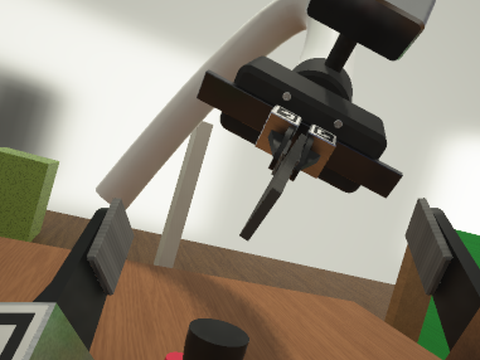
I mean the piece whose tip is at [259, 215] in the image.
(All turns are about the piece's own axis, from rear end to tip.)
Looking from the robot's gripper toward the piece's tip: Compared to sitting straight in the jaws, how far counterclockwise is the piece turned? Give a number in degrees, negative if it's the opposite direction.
6
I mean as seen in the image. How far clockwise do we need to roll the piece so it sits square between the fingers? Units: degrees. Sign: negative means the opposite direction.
-6
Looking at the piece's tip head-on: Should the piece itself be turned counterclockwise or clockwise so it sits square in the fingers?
Counterclockwise
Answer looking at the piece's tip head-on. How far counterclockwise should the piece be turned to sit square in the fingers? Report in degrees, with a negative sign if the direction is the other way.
6
